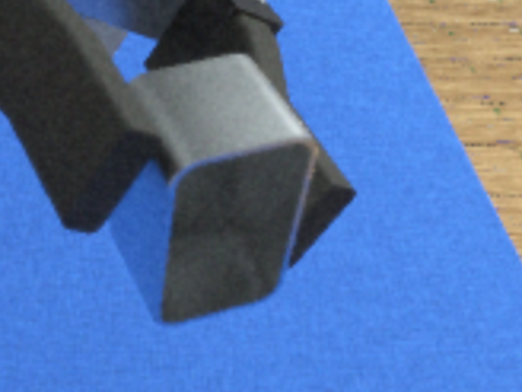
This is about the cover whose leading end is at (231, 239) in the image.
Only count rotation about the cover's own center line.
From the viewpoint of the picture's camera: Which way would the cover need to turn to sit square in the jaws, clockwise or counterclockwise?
clockwise
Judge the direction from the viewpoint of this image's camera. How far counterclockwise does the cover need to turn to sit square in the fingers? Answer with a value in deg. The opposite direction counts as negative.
-31
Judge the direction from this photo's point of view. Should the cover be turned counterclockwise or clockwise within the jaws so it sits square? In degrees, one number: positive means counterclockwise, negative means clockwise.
-31
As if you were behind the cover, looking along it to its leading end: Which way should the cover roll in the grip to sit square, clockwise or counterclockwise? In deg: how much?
31 degrees counterclockwise
